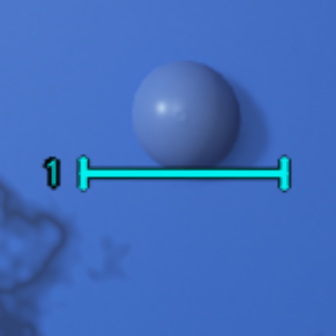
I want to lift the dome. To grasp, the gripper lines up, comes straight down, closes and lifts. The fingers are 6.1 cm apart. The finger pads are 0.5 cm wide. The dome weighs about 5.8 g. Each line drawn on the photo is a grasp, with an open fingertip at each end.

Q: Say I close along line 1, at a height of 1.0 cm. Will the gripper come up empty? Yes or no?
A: Yes
